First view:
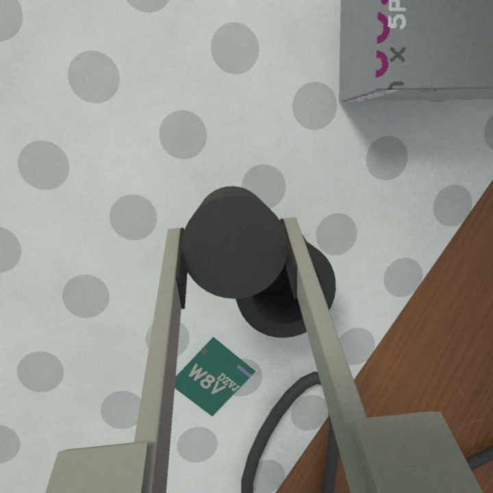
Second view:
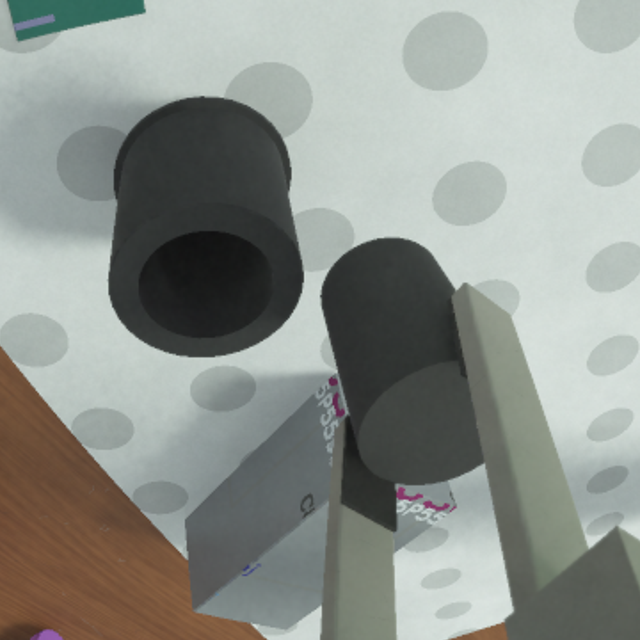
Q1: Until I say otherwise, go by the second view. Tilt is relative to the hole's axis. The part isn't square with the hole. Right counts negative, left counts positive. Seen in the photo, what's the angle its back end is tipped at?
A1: -3°
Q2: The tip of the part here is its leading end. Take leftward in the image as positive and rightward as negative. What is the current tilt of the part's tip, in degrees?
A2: 3°
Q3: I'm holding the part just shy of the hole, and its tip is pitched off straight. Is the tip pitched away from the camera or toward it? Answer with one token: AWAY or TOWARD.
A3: AWAY
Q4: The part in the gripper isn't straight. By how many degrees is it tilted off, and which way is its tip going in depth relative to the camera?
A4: 5°, tip away from the camera
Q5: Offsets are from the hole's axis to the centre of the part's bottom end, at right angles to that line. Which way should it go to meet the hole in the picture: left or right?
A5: Left
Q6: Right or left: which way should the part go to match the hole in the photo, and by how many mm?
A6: Left, 35.7 mm
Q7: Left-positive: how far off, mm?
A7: -35.7 mm
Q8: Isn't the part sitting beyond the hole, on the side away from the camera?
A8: Yes
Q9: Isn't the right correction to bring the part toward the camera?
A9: Yes
